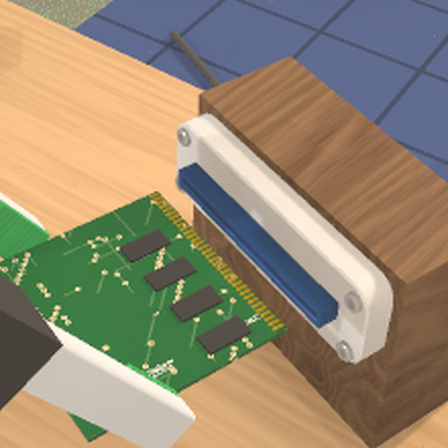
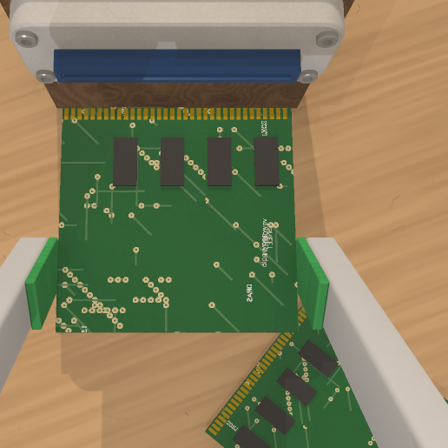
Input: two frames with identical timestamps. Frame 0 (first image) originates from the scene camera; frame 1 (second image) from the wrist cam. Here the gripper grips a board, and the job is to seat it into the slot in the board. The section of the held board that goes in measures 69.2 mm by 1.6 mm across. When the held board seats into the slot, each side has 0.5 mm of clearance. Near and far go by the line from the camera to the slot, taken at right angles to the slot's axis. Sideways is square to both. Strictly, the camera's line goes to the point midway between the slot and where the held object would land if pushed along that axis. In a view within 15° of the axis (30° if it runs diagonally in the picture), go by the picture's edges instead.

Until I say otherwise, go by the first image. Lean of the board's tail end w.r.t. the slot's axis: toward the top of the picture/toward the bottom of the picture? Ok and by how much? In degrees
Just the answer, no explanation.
0 degrees
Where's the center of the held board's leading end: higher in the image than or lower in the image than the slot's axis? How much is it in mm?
Higher, 0.1 mm
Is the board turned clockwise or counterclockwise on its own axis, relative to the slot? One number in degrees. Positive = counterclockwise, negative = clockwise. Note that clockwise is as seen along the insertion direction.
0
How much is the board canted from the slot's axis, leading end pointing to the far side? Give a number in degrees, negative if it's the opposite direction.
0
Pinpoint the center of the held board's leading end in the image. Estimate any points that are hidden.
[218, 256]
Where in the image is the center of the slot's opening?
[244, 244]
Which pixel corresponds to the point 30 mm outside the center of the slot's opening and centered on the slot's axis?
[165, 283]
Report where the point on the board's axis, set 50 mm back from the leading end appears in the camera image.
[79, 326]
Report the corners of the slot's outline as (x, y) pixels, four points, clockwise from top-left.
[182, 178], [315, 313], [314, 319], [182, 183]
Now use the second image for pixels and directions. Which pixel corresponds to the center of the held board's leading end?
[176, 108]
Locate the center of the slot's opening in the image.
[177, 76]
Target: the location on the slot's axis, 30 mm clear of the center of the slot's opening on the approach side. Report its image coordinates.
[177, 171]
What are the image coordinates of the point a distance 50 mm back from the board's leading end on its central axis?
[177, 271]
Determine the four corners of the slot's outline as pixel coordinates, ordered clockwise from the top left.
[62, 74], [291, 74], [289, 79], [64, 79]
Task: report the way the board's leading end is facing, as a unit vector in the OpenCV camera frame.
[0.00, -0.99, 0.14]
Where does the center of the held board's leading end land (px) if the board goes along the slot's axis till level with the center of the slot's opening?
[176, 76]
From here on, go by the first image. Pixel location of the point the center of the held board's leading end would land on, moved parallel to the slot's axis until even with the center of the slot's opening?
[244, 244]
